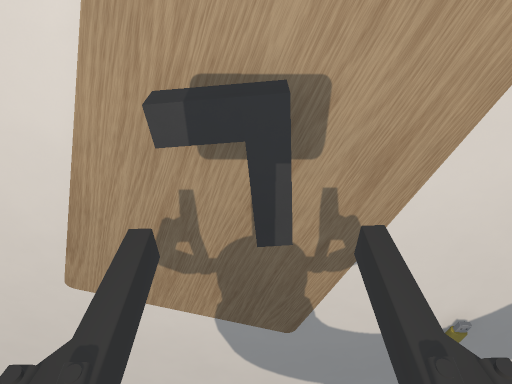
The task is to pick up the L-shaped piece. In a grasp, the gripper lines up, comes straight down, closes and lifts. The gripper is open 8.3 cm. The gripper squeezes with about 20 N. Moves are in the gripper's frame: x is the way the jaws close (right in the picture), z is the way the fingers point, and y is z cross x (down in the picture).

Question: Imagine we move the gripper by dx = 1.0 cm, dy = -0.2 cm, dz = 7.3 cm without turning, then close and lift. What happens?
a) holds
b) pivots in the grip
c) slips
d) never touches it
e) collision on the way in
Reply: a

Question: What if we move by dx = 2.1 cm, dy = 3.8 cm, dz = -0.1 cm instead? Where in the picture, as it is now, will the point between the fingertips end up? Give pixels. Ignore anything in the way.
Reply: [301, 298]

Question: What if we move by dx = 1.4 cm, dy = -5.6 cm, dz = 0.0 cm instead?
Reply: [300, 112]

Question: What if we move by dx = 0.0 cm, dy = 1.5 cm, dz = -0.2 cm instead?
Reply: [257, 269]

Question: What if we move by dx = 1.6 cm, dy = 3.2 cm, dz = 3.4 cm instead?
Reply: [286, 237]

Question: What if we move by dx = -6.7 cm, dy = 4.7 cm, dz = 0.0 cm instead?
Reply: [124, 310]

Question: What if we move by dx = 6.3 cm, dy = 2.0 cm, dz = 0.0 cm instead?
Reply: [398, 270]

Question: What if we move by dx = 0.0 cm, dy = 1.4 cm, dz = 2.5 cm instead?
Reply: [256, 225]
